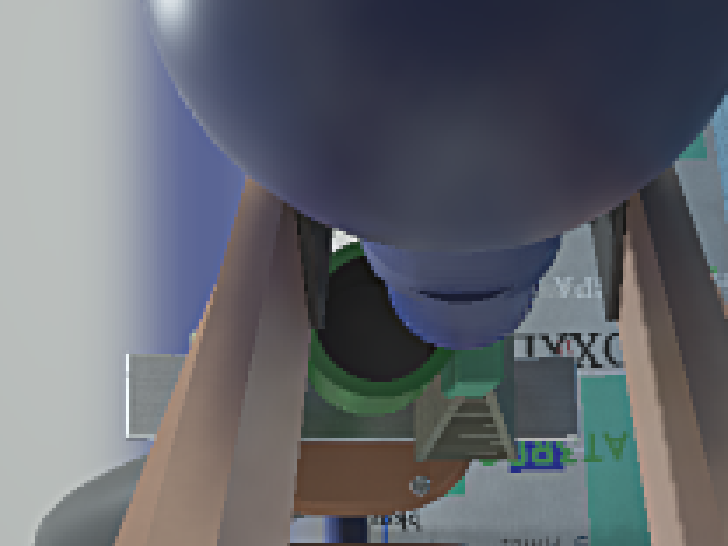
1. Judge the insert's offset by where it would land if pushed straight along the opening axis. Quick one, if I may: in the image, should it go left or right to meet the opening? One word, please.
left
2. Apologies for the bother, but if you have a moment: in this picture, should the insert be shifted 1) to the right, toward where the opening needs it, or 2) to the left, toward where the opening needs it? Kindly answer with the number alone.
2
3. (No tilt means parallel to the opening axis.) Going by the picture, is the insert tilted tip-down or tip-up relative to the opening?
tip-down
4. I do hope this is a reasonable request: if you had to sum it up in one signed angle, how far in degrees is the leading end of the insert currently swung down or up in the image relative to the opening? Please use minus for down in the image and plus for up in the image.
-3°
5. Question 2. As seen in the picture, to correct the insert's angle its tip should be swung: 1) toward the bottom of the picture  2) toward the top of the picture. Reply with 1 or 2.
2
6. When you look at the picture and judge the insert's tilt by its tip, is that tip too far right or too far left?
The tip is too far right.
